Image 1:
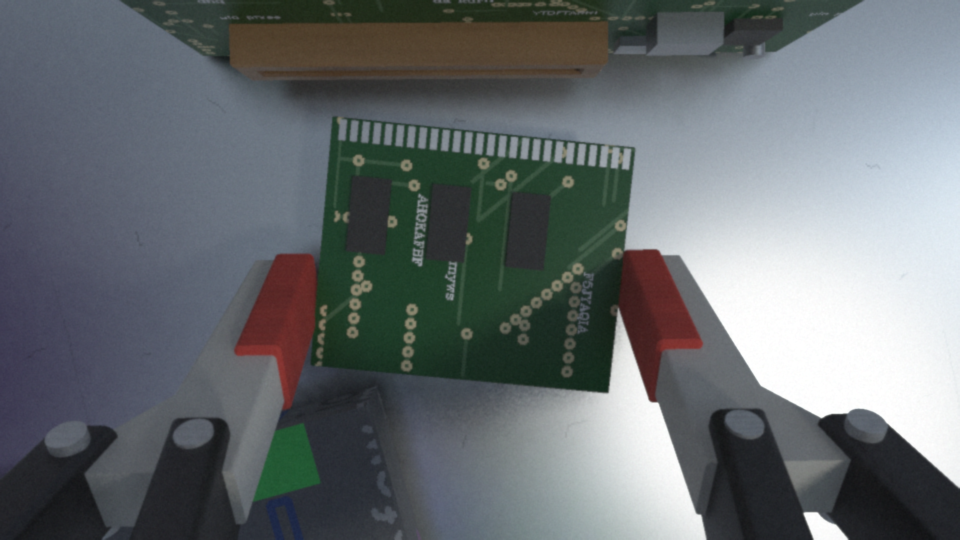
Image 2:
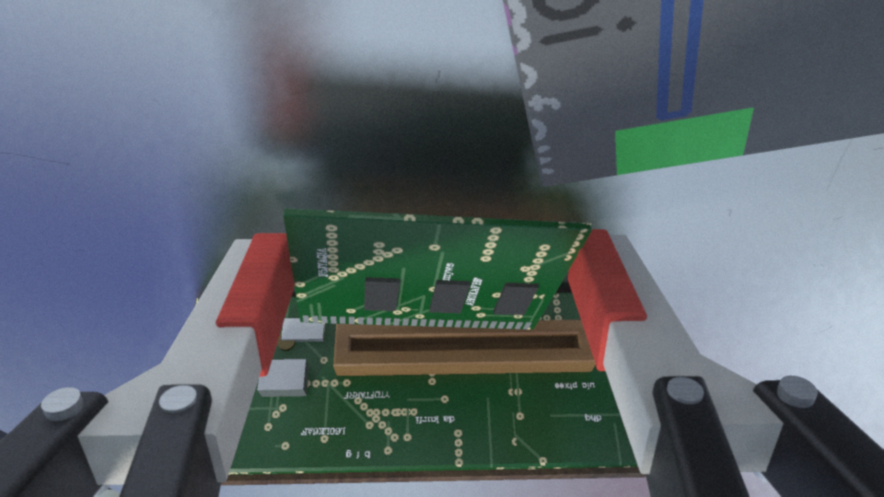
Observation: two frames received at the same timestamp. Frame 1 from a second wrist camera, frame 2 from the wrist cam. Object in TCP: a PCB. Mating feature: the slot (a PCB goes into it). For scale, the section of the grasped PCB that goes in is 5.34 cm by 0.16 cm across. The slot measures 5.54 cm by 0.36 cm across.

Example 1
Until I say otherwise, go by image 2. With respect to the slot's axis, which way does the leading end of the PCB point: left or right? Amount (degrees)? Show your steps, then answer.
Leading end at (419, 323)
30 mm back along its center line: (433, 259)
If it were straight, that would be at (415, 259)
The difference has a component of 17.5 px right
At about 5.26 px/mm, that's 17.5 / 5.26 = 3.3 mm
Its rear end leans asin(3.3 / 30) = 6° that way, so its leading end points left
Final answer: 6 degrees left
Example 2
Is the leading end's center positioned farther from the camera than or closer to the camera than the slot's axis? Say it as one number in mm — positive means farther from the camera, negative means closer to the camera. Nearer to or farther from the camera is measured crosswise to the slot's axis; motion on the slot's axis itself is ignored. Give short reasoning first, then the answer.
Image 2: leading end at (419, 323), slot at (464, 341)
Image 1: leading end at (484, 132), slot at (422, 72)
Let g be the gap along the axis, d the offset away from image 2's camera, and s the offset to the right in image 2
s ≈ -10.8 mm
In image 2 it looks 3.1 mm out along the axis: 0.38 g + 0.92 d + 0.08 s = 3.1
In image 1 it looks 10.1 mm out along the axis: 0.98 g + 0.21 d = 10.1
Solving: g = 10.3 mm, d = 0.1 mm
Final answer: 0.1
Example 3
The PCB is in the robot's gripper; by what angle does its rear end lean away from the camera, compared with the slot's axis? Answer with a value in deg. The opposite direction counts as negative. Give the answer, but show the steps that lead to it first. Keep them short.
Leading end at (419, 323)
30 mm back along its center line: (433, 259)
If it were straight, that would be at (415, 259)
The difference has a component of 1.1 px farther from the camera
At about 4.59 px/mm, that's 1.1 / 4.59 = 0.2 mm
Its rear end leans asin(0.2 / 30) = 0° that way
Final answer: 0
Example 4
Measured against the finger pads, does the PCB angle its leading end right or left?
Left
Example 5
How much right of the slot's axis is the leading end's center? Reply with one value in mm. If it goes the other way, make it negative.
-10.8
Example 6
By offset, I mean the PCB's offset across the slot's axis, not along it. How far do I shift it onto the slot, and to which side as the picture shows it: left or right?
10.8 mm to the right
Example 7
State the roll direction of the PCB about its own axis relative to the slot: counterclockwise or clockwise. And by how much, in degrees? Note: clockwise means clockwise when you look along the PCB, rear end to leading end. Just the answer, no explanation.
0 degrees
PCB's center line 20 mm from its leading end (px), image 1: (473, 245)
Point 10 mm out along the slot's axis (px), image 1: (423, 130)
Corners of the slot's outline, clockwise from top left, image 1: (259, 71), (581, 69), (578, 73), (265, 76)
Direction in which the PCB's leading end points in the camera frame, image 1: [0.10, -0.99, -0.05]
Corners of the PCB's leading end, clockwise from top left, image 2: (304, 316), (530, 323), (530, 329), (303, 323)
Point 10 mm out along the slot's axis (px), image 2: (466, 325)
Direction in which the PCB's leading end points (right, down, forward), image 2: [-0.12, 0.51, 0.85]
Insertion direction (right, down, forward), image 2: [-0.01, 0.51, 0.86]
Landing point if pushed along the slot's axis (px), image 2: (420, 340)
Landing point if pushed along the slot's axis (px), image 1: (484, 72)
